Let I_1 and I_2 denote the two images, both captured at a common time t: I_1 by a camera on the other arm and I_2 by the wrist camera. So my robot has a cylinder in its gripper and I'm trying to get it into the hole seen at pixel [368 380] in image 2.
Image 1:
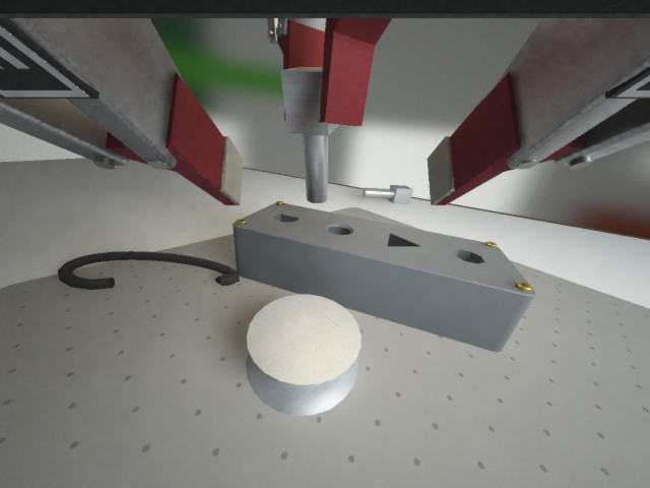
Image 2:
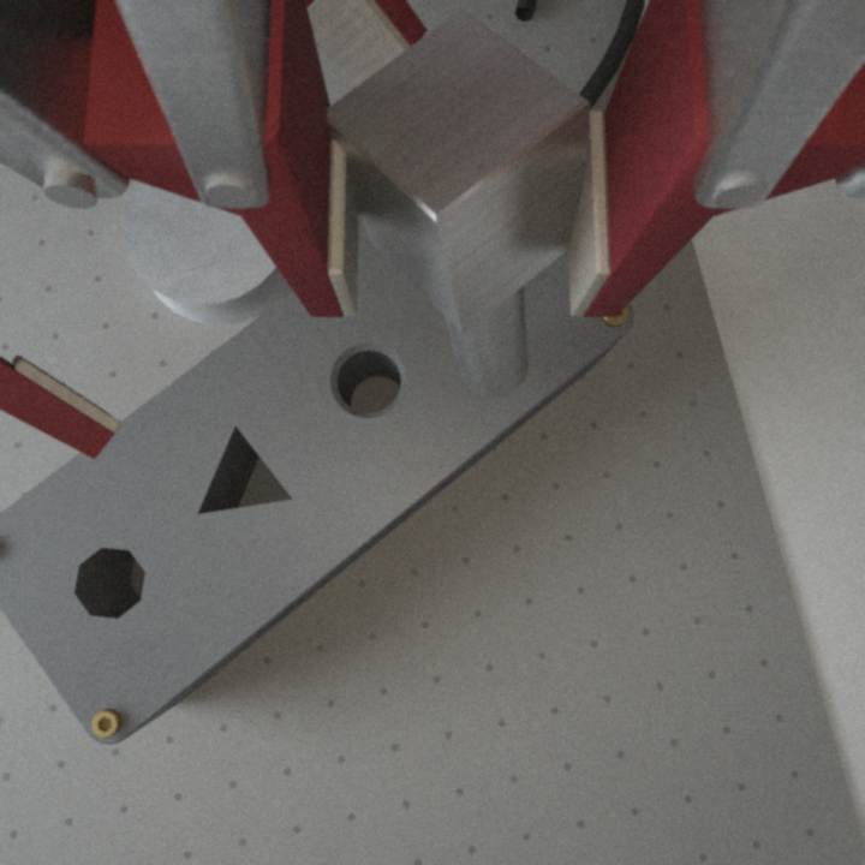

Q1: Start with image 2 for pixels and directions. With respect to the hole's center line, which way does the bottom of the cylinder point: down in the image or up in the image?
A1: Down
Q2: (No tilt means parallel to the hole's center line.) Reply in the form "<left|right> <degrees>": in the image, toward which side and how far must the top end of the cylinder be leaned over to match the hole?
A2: right 9
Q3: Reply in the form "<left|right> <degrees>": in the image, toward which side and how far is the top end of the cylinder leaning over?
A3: left 9
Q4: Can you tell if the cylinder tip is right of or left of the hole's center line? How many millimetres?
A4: Right, 29.7 mm
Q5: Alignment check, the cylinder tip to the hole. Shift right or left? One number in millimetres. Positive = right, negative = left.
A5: -29.7
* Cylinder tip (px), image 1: (317, 198)
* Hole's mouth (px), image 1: (339, 229)
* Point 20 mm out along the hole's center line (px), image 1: (343, 199)
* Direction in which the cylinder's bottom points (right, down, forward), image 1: [0.01, 0.76, 0.65]
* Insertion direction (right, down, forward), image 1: [-0.09, 0.90, 0.44]
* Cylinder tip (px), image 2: (494, 365)
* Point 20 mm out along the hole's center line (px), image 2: (360, 360)
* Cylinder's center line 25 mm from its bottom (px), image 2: (484, 309)
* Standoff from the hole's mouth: 12.7 mm
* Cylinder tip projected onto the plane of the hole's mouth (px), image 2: (489, 377)
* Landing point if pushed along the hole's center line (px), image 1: (315, 214)
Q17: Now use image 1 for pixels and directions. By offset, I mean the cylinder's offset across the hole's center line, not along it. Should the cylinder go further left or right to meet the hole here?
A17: right
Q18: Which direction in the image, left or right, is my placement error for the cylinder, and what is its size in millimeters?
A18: Left, 17.6 mm
